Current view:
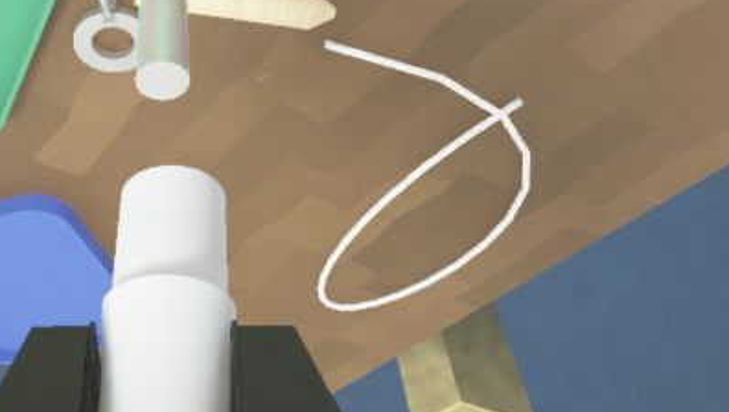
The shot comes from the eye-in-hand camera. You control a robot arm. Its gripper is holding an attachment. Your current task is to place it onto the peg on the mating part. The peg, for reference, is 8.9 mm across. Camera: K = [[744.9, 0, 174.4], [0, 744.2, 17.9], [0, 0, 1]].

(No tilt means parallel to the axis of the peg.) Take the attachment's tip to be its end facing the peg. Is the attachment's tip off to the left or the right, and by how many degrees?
The right, 2°
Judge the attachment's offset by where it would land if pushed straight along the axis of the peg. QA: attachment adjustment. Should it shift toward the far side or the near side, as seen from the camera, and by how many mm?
Far side, 3.5 mm
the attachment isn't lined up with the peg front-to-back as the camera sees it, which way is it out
forward, toward the camera
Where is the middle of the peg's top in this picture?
(162, 81)
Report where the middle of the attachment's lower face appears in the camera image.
(173, 196)
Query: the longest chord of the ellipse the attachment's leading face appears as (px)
103 px
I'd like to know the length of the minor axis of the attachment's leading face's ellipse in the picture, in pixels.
63 px
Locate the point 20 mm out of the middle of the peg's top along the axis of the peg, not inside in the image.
(161, 179)
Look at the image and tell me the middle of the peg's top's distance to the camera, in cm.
12.3 cm
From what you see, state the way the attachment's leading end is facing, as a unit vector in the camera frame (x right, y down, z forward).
[0.03, -0.64, 0.77]
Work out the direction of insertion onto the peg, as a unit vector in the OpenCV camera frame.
[0.00, -0.64, 0.77]
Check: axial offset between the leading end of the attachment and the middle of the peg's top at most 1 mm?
no
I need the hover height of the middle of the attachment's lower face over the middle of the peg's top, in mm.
25.7 mm
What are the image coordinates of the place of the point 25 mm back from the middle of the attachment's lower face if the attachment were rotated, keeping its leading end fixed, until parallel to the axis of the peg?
(174, 385)
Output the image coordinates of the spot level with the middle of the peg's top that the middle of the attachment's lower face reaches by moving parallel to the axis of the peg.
(173, 65)
